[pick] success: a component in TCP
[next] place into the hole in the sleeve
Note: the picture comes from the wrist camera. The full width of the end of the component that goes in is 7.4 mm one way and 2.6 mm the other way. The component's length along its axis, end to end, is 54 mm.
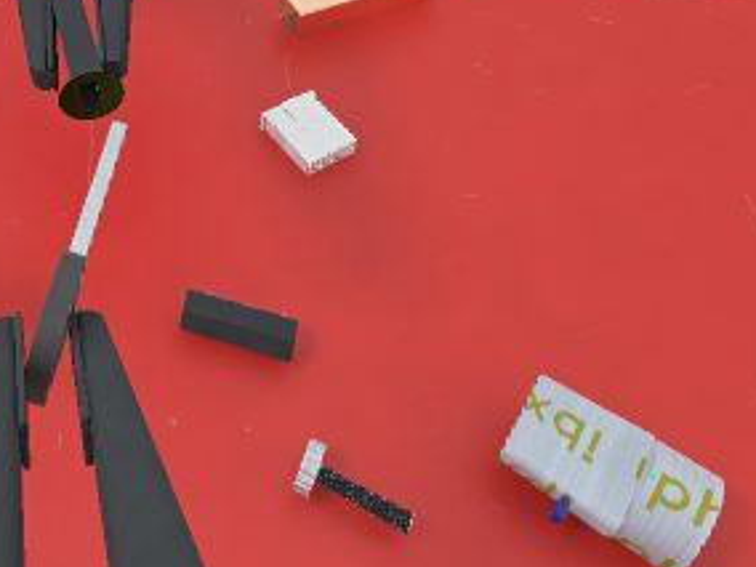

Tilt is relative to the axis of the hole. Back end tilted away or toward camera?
toward
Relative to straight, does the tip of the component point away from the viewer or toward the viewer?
away
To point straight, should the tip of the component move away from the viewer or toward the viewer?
toward
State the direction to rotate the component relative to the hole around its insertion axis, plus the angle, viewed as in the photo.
counterclockwise, 17°
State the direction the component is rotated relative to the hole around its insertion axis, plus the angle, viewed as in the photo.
clockwise, 17°
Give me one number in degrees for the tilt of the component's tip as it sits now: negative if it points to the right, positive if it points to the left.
-24°
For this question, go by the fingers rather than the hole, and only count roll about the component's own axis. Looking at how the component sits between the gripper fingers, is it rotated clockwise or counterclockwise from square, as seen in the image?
Clockwise
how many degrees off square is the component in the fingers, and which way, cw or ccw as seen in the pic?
9° cw
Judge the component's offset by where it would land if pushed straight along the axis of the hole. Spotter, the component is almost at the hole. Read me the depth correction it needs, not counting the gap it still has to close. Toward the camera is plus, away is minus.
-1.8 mm
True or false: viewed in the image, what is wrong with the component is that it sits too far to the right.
True
